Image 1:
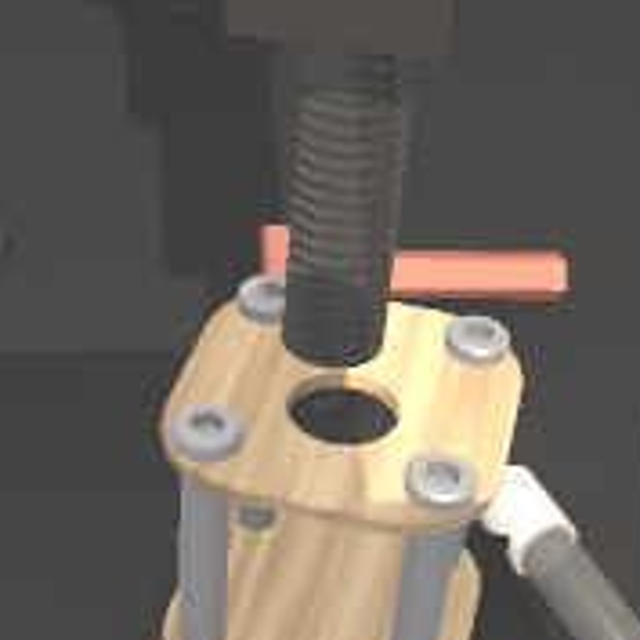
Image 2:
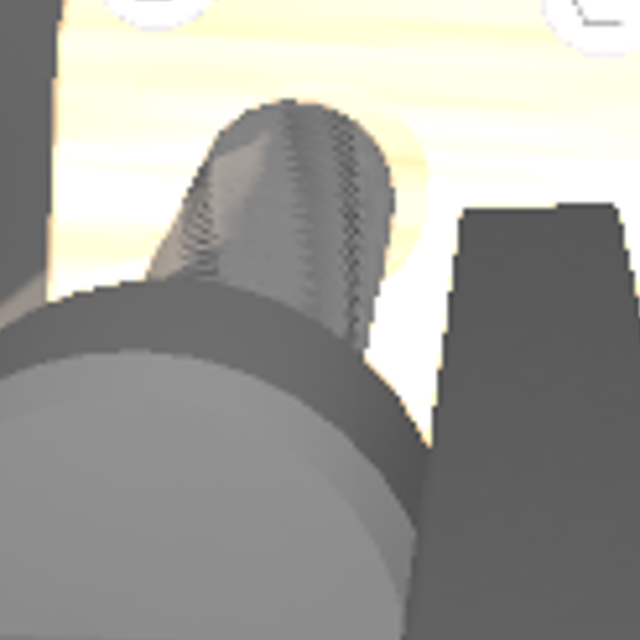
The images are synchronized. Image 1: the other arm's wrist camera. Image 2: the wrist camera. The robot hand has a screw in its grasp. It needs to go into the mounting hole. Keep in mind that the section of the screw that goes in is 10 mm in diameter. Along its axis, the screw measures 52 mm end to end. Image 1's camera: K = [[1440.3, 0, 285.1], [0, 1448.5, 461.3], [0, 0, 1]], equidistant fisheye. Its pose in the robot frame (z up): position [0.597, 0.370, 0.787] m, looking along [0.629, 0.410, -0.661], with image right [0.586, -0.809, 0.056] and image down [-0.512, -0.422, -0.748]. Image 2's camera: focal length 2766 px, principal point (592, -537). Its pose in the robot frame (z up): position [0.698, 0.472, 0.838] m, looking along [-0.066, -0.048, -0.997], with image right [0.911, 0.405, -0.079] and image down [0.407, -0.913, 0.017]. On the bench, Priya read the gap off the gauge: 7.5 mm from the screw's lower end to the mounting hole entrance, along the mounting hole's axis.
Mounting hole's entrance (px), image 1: (343, 407)
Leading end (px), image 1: (332, 342)
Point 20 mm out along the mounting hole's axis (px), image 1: (361, 234)
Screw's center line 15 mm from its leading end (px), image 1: (346, 200)
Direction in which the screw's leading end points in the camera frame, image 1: [-0.07, 0.80, 0.59]
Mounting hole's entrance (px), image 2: (322, 189)
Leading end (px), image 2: (296, 197)
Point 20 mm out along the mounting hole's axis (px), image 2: (241, 316)
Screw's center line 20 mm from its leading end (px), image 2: (248, 330)
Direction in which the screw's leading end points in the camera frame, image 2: [-0.01, -0.01, 1.00]
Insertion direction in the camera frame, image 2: [0.08, -0.02, 1.00]
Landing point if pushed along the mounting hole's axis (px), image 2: (323, 156)
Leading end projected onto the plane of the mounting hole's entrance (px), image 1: (326, 404)
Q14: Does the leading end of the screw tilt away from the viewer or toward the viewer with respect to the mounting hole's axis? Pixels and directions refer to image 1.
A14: Toward
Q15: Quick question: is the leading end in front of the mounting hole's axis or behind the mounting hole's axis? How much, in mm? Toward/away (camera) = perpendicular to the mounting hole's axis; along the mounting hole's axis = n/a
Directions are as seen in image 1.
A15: 0 mm
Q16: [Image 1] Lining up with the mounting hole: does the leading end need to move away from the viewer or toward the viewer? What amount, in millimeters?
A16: 0 mm
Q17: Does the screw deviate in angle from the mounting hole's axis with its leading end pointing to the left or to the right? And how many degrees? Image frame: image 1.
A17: 0°
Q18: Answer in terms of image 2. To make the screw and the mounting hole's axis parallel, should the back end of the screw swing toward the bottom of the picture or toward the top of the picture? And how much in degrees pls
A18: 0°
